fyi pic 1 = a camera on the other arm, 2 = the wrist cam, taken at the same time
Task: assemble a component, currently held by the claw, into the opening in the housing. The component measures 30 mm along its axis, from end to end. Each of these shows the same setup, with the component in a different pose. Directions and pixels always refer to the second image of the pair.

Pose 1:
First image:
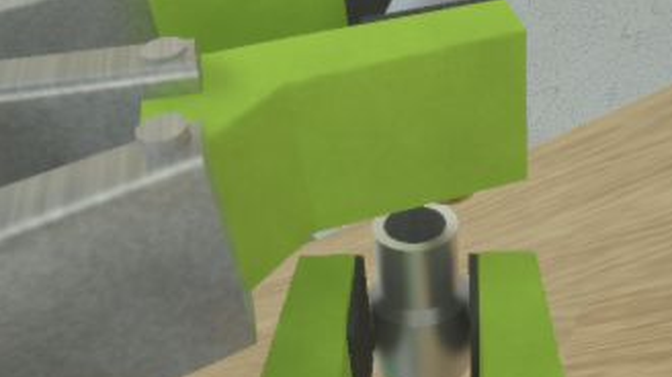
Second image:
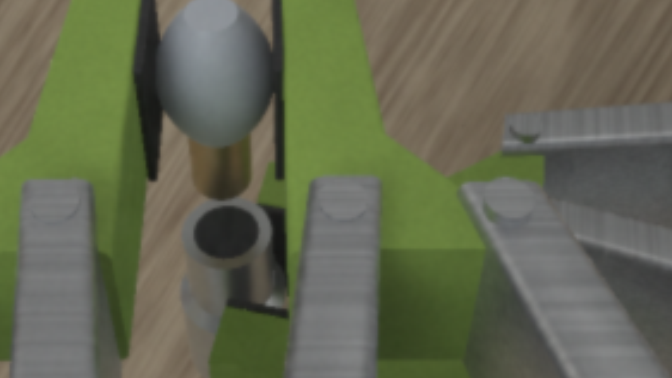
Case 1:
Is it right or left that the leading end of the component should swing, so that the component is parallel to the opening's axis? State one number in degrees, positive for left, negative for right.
-2
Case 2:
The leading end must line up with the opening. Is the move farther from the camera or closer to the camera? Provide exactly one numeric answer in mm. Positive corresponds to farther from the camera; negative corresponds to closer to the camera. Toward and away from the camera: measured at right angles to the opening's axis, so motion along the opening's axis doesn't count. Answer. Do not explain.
-5.0
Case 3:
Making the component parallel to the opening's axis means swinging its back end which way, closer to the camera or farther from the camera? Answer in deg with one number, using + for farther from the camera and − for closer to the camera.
3

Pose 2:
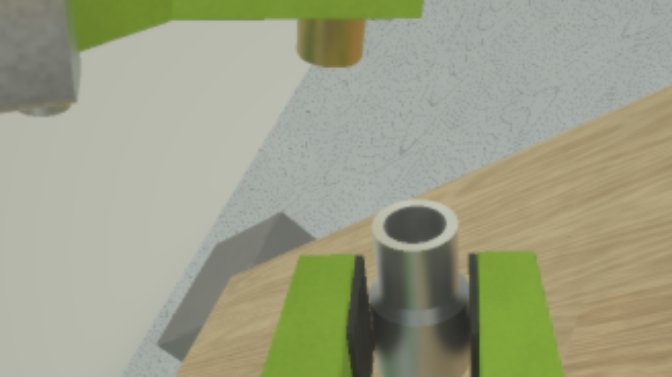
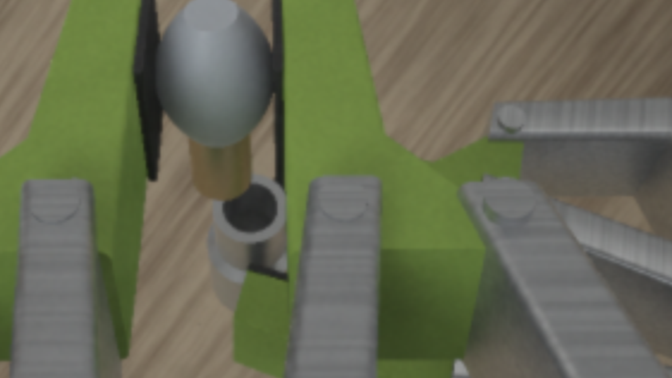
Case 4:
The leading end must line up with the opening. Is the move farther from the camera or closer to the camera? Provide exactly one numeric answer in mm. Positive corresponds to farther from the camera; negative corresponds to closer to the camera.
8.5
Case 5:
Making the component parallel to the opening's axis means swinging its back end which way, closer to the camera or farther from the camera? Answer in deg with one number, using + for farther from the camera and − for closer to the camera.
-10
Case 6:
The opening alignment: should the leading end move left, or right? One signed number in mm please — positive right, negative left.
3.8

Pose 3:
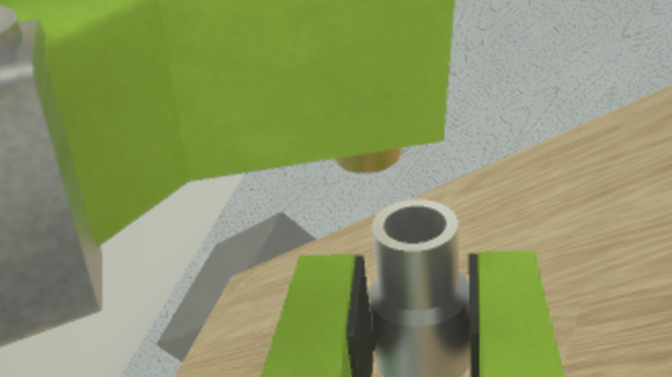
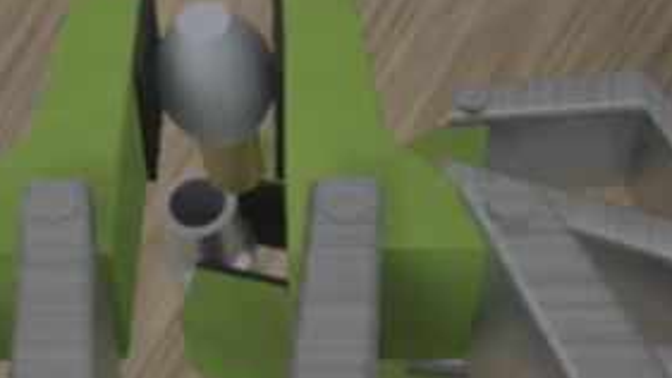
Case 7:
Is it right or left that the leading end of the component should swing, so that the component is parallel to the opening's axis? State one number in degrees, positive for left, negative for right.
0
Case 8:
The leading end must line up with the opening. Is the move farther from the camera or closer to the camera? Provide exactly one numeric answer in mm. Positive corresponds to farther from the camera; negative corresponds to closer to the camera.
8.6
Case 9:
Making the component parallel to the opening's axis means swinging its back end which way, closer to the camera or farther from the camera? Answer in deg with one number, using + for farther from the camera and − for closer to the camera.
0
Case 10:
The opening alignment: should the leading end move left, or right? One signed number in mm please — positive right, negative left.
-6.5

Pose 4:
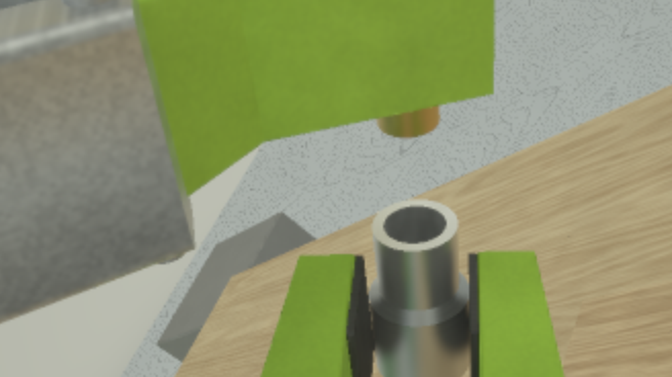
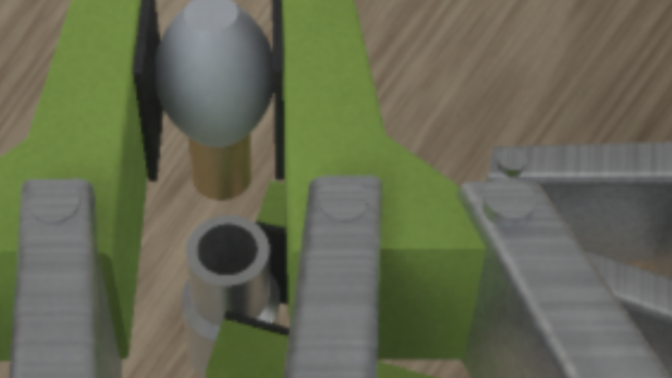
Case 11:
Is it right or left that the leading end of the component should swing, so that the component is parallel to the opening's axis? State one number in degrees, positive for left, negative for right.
0
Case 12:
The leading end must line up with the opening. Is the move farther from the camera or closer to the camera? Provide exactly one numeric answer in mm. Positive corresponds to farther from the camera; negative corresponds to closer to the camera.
0.0
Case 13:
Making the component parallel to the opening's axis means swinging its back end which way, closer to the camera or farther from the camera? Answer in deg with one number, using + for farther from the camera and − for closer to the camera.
0
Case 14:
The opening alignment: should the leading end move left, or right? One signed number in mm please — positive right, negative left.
0.0

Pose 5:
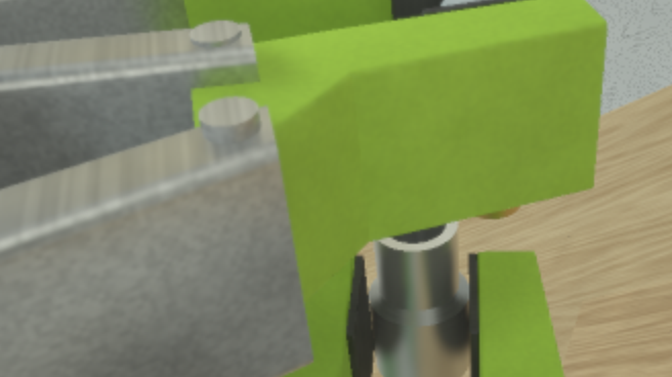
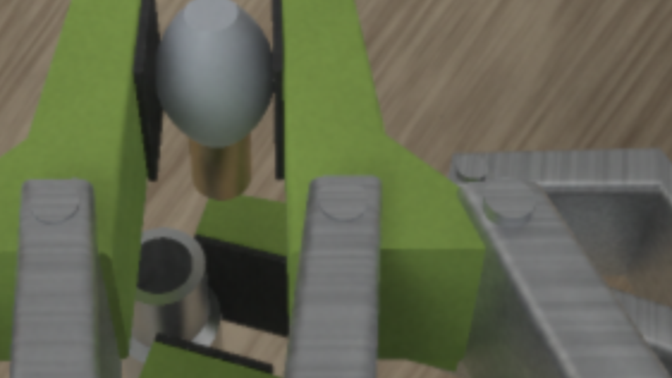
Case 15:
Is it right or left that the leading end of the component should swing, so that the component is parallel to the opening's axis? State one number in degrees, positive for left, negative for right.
0
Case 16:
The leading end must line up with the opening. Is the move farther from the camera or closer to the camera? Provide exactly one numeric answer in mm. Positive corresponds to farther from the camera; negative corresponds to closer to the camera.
-7.3
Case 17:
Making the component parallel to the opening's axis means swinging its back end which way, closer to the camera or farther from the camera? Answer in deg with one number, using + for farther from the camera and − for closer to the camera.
0
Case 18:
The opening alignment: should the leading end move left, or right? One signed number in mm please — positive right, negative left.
-9.5

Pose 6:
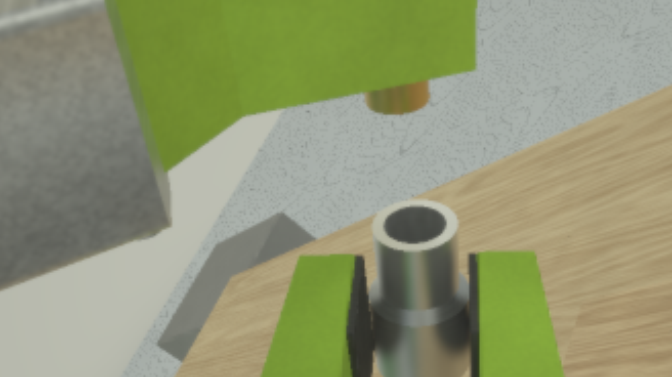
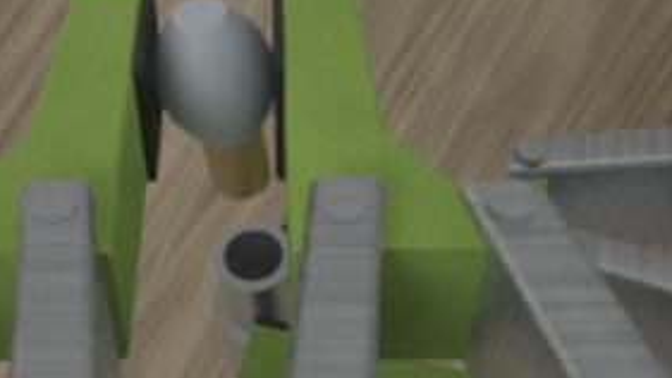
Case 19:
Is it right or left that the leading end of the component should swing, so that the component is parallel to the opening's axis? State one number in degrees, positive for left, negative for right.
4
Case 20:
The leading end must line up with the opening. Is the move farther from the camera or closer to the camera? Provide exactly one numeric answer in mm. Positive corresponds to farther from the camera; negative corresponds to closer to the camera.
1.3
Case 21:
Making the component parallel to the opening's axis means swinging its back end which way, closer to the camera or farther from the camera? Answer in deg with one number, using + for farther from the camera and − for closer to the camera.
-1
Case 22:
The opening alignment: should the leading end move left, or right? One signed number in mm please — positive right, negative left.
-0.2
